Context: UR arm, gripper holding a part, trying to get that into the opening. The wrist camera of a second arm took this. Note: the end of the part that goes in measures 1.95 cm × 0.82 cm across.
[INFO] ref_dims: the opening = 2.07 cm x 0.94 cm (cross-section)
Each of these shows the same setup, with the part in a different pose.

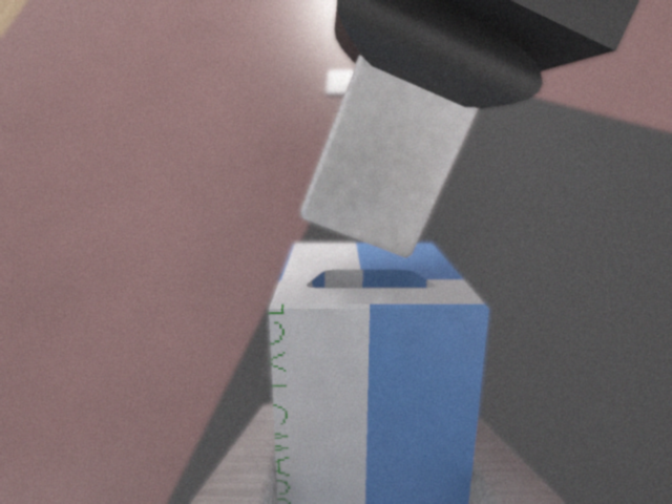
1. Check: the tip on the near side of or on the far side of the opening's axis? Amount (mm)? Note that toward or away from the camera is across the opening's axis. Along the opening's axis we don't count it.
far side, 2 mm
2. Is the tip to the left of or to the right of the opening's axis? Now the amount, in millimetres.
left, 3 mm

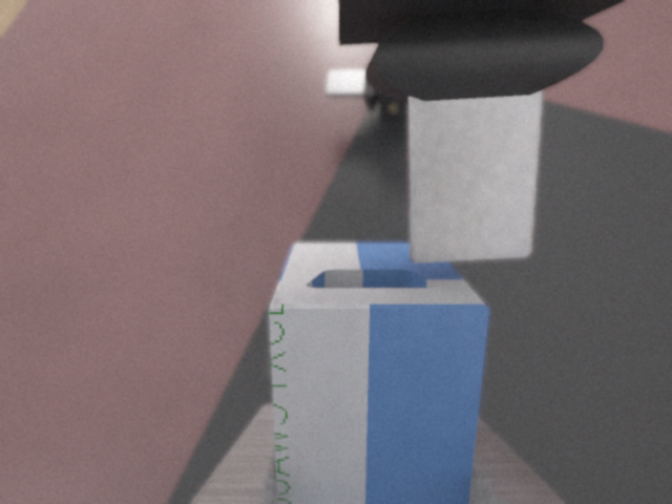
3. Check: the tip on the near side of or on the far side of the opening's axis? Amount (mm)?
far side, 4 mm
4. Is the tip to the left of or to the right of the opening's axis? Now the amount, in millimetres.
right, 16 mm

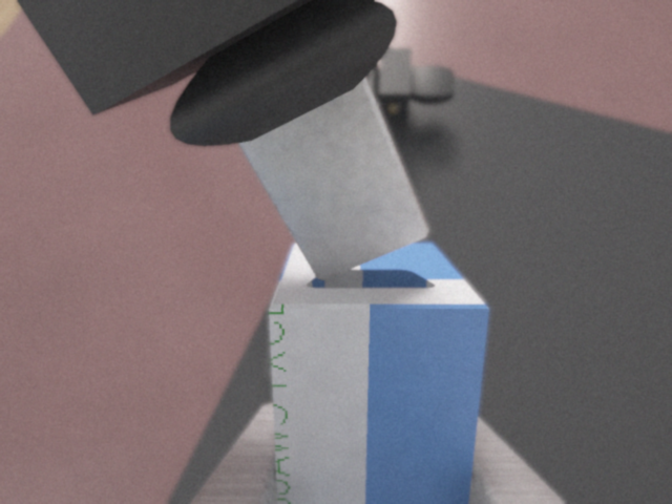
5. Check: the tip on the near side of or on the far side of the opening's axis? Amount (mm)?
0 mm
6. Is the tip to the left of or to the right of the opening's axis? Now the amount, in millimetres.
0 mm

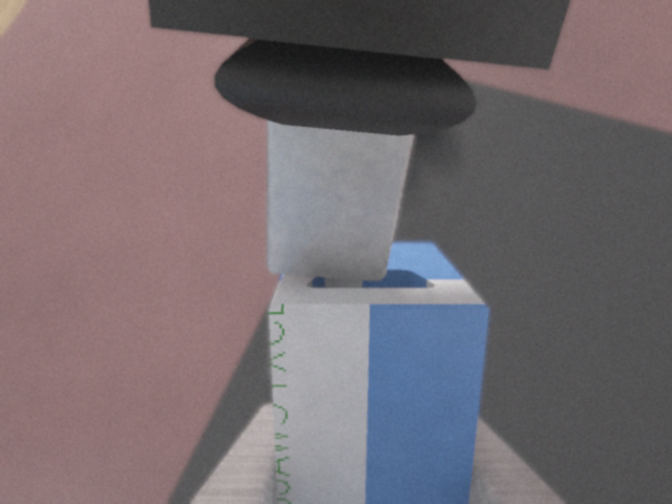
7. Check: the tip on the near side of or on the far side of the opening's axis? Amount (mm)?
far side, 1 mm
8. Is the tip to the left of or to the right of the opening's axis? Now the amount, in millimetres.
left, 7 mm

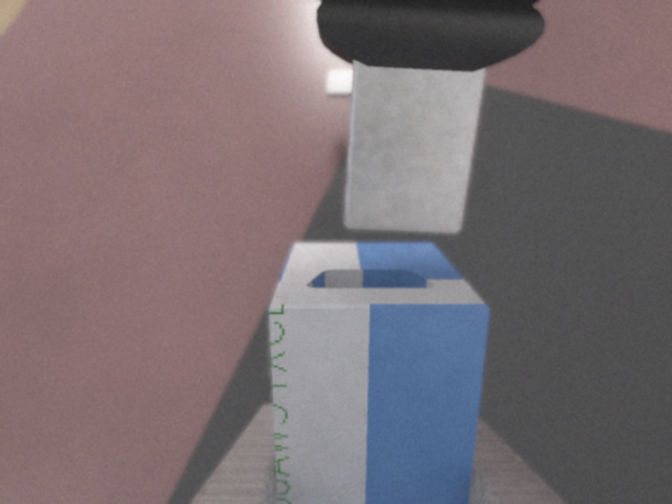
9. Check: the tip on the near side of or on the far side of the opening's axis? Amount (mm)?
far side, 5 mm
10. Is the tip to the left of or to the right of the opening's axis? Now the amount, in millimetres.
right, 5 mm

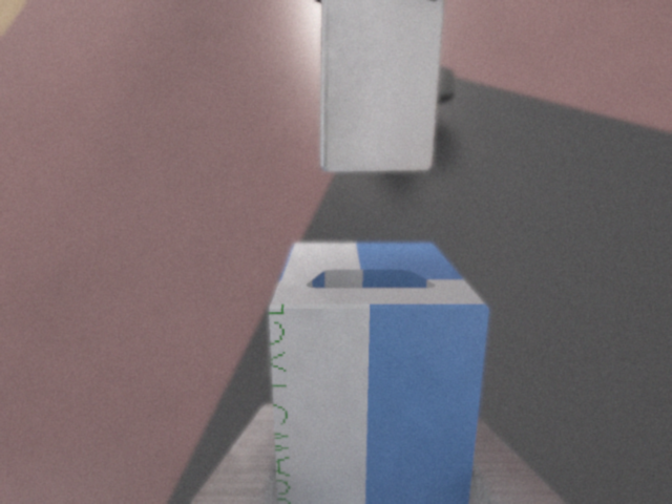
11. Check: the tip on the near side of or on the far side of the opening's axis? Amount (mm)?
far side, 3 mm
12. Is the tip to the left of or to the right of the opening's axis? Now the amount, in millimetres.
0 mm
